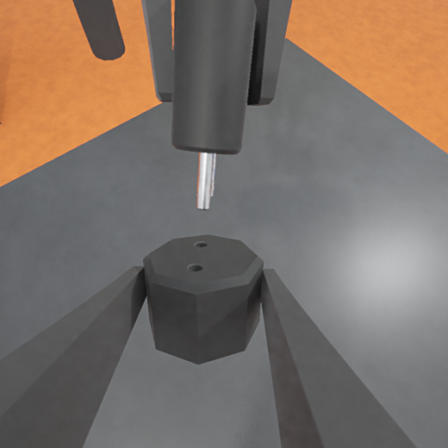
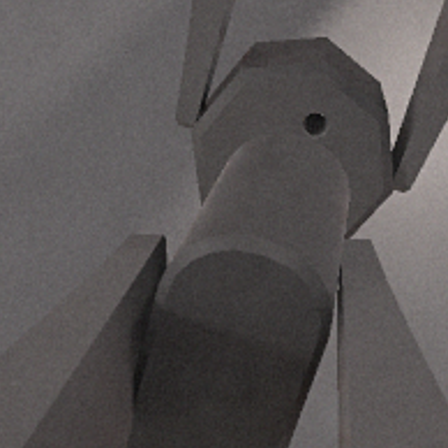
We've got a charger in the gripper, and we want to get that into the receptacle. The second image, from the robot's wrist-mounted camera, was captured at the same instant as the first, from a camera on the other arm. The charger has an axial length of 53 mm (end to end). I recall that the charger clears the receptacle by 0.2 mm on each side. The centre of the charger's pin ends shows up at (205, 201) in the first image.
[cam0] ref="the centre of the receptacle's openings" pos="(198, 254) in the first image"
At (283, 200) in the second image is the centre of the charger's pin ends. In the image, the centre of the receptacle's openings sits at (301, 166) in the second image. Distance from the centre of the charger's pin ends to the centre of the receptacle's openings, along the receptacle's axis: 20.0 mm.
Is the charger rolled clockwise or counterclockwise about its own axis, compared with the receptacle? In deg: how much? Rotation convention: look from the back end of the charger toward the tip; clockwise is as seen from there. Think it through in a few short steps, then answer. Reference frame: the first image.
Across its tip, its midline runs from (199, 201) to (211, 202)
Matched to the receptacle, that would run from (199, 201) to (211, 202)
So it's rolled about 0°
So: 0°

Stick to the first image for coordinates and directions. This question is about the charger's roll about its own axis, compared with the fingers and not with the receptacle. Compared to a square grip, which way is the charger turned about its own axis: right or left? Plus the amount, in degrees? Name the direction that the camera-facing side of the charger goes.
Left, 16°

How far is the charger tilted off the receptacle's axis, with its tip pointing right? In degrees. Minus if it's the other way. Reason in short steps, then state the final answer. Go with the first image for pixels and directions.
Tip at (205, 201)
50 mm back along its center line: (217, 28)
If it were straight, that would be at (203, 24)
The difference has a component of 14.1 px right
At about 3.62 px/mm, that's 14.1 / 3.62 = 3.9 mm
Its back end leans asin(3.9 / 50) = 4° that way, so its tip points left
So: -4

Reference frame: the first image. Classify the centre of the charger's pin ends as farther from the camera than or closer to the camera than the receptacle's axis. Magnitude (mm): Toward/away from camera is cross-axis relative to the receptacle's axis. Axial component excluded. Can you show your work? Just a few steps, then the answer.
The first image: tip at (205, 201), receptacle at (198, 254)
The second image: tip at (283, 200), receptacle at (301, 166)
Let g be the gap along the axis, d the offset away from the first image's camera, and s the offset to the right in the first image
s ≈ 2.8 mm
In the first image it looks 17.7 mm out along the axis: 0.9 g + 0.44 d - 0.01 s = 17.7
In the second image it looks 6.3 mm out along the axis: 0.35 g + 0.93 d - 0.1 s = 6.3
Solving: g = 19.9 mm, d = -0.4 mm
So: Closer, 0.4 mm

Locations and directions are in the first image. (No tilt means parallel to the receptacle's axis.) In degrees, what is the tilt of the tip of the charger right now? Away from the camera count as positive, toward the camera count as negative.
-2°
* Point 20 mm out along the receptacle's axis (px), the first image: (197, 201)
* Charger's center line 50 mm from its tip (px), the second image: (224, 373)
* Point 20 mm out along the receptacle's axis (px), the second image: (298, 205)
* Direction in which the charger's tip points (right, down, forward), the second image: [0.06, -0.32, 0.95]
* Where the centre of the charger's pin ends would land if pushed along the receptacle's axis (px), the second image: (288, 162)
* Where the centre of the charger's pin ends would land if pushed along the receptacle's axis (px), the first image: (206, 255)
